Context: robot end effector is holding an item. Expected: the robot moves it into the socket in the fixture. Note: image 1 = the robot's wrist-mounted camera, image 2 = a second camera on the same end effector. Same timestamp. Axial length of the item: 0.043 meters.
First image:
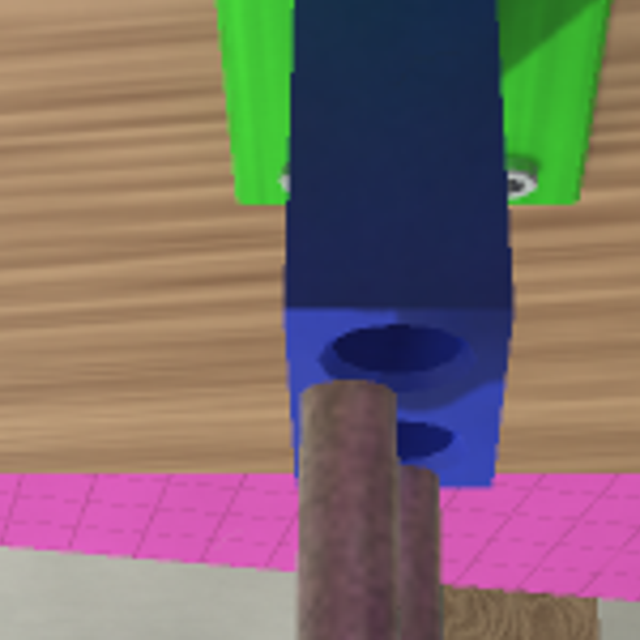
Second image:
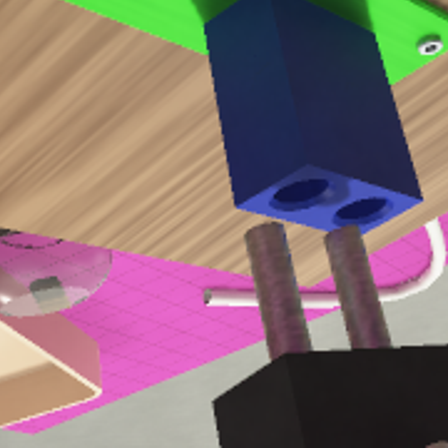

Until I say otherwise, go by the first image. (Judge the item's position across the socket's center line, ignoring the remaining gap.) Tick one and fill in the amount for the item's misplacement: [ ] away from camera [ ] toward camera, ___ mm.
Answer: Toward camera, 5.6 mm

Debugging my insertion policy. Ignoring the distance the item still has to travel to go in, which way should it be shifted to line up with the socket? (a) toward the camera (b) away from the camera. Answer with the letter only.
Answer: b

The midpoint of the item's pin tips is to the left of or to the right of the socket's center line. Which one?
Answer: Left

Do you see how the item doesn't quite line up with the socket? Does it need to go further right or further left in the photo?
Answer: It needs to go further right.

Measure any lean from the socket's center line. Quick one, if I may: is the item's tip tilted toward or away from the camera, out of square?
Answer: Toward

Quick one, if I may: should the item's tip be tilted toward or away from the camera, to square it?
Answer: Away

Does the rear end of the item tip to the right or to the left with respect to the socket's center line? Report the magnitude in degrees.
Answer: 0.2° right

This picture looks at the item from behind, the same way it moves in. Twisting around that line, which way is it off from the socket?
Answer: Counterclockwise.

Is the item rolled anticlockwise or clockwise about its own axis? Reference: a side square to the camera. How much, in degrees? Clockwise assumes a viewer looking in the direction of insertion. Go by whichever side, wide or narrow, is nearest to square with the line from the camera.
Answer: 11.3° anticlockwise

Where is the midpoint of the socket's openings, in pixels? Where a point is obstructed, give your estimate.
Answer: [396, 406]

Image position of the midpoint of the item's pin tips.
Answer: [373, 440]

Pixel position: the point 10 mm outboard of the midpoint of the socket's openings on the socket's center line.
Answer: [398, 602]

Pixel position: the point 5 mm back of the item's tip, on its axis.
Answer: [373, 545]

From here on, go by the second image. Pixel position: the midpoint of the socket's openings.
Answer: [333, 204]

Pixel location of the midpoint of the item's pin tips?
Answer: [303, 232]

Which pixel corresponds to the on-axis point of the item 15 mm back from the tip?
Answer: [335, 362]

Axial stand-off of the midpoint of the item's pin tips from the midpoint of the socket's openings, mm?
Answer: 4.0 mm

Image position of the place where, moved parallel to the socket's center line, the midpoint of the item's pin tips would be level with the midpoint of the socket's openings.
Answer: [297, 200]

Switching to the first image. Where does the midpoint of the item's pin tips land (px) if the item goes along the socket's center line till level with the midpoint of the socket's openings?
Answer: [372, 363]

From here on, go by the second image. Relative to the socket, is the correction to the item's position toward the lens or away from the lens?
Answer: Away from the lens

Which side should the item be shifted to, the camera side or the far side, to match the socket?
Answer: The far side, 3.8 mm.

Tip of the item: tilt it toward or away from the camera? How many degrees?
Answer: Away, 1.9°

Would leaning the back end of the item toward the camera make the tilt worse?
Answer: No
